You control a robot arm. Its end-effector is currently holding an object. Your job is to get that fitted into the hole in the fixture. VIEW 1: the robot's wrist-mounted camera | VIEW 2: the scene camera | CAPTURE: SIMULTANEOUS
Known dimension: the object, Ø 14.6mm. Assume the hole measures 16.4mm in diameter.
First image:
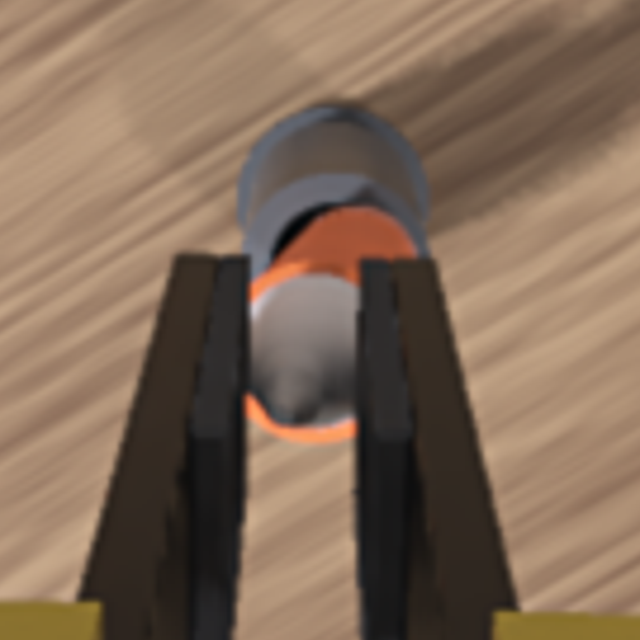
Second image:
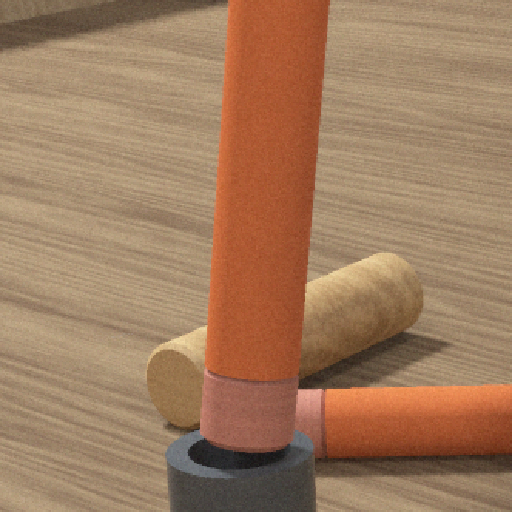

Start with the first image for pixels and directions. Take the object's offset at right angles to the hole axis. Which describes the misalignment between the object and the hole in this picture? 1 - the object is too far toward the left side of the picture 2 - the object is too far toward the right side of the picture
2

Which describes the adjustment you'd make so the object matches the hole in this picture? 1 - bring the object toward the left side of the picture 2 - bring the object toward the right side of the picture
1

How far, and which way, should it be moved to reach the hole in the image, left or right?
3 mm left

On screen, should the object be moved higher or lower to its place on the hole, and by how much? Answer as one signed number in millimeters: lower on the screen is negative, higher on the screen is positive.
-1 mm

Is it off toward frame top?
Yes

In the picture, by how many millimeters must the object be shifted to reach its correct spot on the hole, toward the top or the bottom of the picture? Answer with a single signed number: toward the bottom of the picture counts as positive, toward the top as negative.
+1 mm

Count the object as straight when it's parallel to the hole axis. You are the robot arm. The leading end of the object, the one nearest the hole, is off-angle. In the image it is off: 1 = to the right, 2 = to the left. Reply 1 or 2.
1

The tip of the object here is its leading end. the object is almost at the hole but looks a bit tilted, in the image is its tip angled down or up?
its tip is angled down.

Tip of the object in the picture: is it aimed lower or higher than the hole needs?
lower
